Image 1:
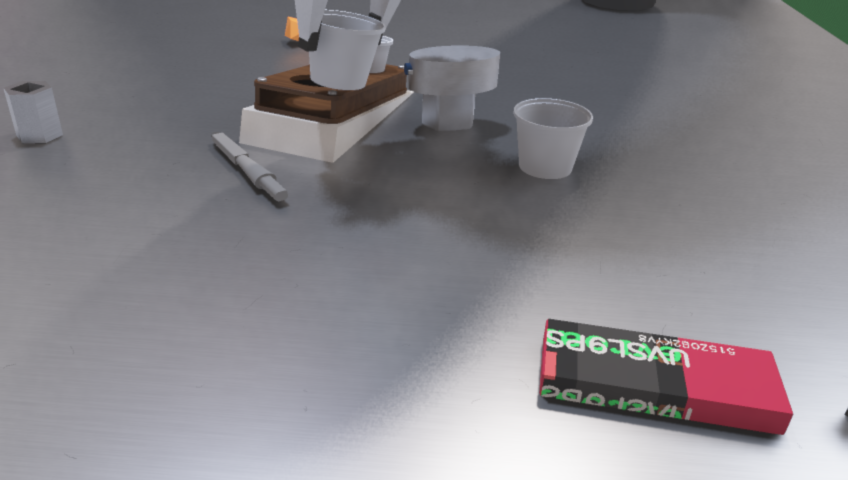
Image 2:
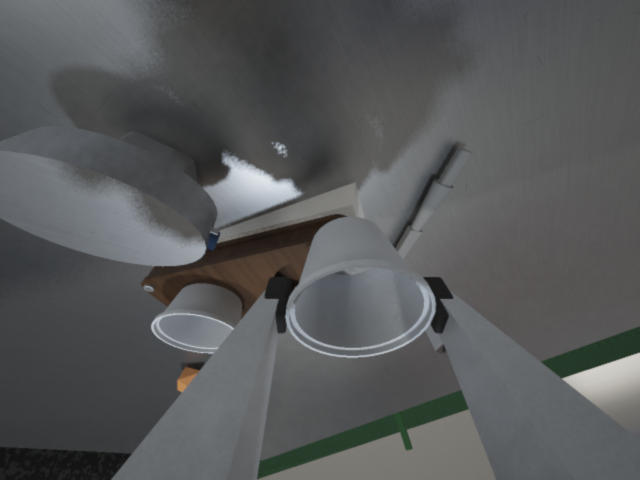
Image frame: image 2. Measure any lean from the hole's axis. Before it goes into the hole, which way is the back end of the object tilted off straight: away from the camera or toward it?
The back end is tilted 6° toward the camera.
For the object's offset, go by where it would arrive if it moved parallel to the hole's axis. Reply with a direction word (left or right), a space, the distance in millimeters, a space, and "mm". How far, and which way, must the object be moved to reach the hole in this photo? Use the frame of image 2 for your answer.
left 19.6 mm
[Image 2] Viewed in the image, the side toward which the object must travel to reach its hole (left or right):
Left
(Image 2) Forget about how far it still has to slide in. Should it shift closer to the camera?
No
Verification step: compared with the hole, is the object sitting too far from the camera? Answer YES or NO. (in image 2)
NO
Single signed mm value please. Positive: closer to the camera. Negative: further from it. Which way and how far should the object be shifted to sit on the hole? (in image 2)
-34.3
